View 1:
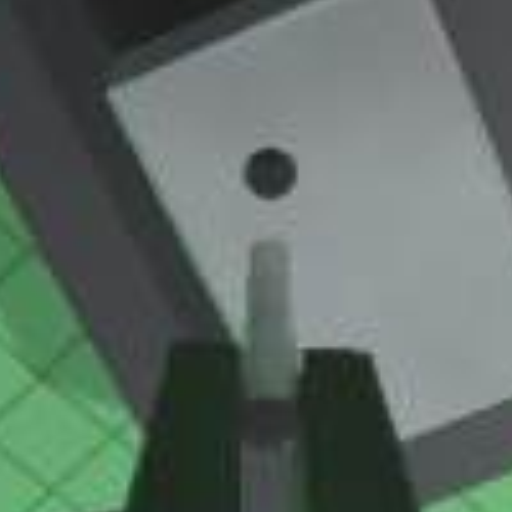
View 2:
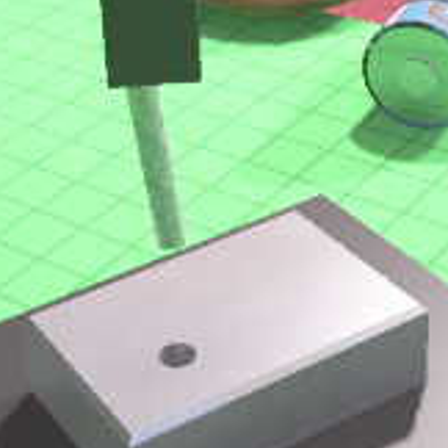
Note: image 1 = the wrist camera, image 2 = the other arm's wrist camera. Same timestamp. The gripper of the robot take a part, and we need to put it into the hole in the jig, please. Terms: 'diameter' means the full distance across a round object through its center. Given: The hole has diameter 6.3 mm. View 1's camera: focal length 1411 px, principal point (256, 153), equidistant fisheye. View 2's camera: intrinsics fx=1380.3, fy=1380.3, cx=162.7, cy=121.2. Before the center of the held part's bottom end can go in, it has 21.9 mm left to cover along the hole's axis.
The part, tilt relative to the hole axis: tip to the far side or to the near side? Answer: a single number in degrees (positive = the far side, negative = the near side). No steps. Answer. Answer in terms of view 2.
1

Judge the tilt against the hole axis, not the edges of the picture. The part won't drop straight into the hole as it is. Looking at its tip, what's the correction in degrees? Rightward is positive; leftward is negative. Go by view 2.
-5°

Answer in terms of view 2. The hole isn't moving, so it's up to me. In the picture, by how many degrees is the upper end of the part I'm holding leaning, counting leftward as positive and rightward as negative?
5°
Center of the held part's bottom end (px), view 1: (270, 258)
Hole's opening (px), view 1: (270, 173)
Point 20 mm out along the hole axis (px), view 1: (272, 244)
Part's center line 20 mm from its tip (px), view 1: (269, 333)
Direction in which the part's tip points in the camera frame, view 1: [0.01, -0.26, 0.97]
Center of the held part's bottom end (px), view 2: (172, 242)
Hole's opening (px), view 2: (177, 355)
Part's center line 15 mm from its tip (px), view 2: (155, 159)
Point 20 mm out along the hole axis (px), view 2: (168, 251)
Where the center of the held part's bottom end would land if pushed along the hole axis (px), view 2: (181, 355)
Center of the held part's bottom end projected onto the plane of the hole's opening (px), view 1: (268, 179)
